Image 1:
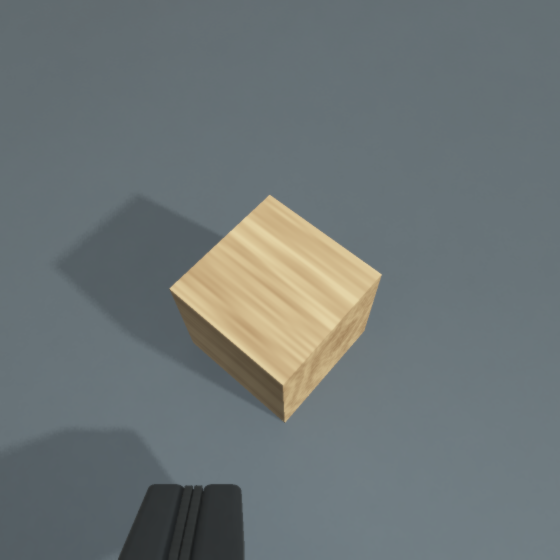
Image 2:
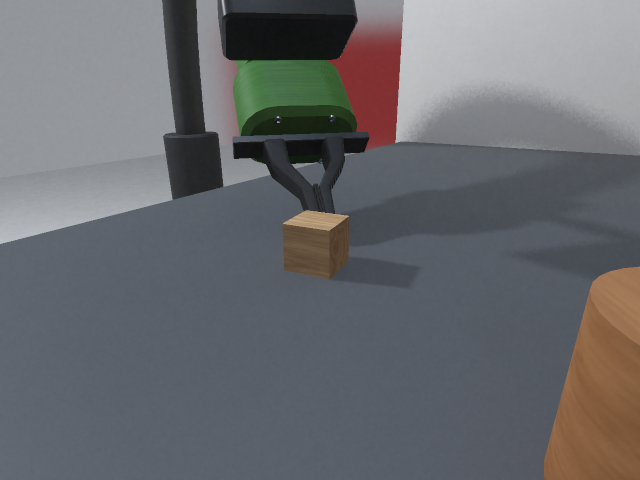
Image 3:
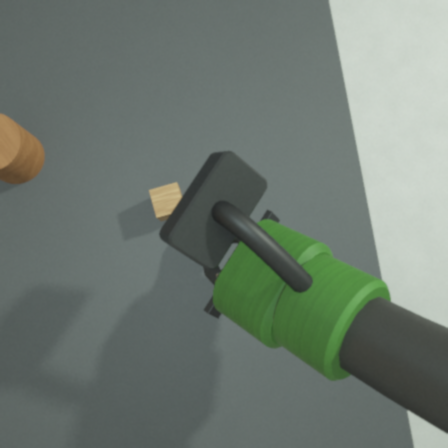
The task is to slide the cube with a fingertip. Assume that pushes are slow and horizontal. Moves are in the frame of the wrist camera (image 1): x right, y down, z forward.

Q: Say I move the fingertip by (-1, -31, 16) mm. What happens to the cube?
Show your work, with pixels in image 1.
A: The push goes from (197, 515) to (206, 306).
In image 1, it goes mostly up.
The center of mass is at (277, 312).
The push's line passes left of the center of mass.
Pushing up, left of the center of mass, turns it clockwise.
Answer: It slides, and turns clockwise by about 30° (seen from above).
